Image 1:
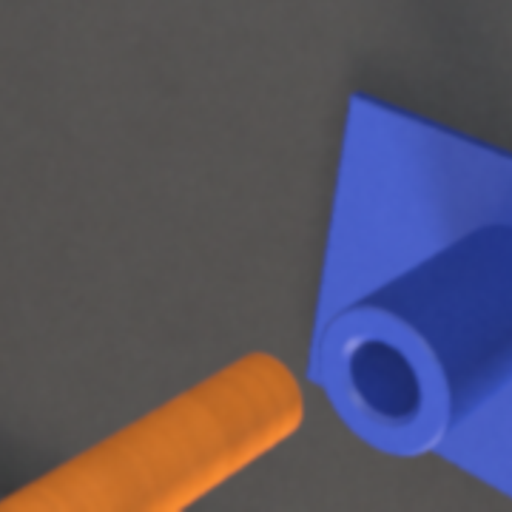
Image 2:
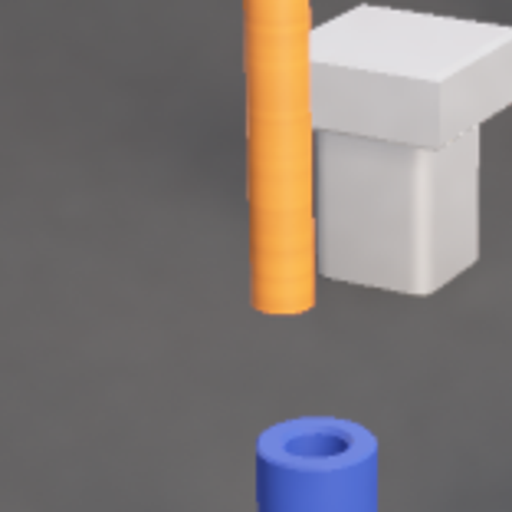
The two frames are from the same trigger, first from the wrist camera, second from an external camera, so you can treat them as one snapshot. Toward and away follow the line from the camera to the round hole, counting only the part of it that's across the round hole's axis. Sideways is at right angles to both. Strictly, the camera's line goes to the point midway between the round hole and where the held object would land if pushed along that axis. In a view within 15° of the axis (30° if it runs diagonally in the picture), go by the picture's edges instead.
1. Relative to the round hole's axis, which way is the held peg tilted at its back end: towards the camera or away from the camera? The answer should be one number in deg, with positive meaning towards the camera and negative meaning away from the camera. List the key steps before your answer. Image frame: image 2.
If it were straight, the held peg would be seen about 68° from end-on
It's seen about 68° from end-on
Its back end leans 68 - 68 = 0°
Answer: 0

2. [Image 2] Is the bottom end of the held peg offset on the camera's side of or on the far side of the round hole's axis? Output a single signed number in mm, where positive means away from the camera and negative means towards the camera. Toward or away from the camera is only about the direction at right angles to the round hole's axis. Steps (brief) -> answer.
Image 2: tip at (282, 302), round hole at (316, 441)
Image 1: tip at (267, 393), round hole at (380, 380)
Let g be the gap along the axis, d the offset away from image 2's camera, and s the offset to the right in image 2
s ≈ -3.6 mm
In image 2 it looks 16.2 mm out along the axis: 0.91 g + 0.42 d = 16.2
In image 1 it looks 9.6 mm out along the axis: 0.58 g - 0.68 d - 0.45 s = 9.6
Solving: g = 16.7 mm, d = 2.5 mm
Answer: 2.5

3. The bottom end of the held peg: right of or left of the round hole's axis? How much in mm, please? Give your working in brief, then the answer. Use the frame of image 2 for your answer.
Tip at (282, 302), round hole at (316, 441)
Gap along the axis ≈ 16.8 mm
Pushed straight in, it lands at (285, 433)
Its miss has a component of 30.7 px left
Scale that way ≈ 8.45 px/mm
Offset = 30.7 / 8.45 = 3.6 mm
Answer: Left, 3.6 mm
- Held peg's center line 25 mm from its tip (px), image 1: (110, 494)
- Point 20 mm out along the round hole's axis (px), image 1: (279, 452)
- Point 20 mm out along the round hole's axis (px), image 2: (313, 283)
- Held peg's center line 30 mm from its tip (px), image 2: (277, 52)
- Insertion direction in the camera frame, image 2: [-0.03, 0.92, 0.40]
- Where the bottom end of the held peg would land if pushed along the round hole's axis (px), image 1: (352, 339)

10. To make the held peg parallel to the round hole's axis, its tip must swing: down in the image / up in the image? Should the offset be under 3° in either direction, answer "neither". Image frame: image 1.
neither

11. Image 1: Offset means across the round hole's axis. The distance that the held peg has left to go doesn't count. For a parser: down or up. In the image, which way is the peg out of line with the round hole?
up
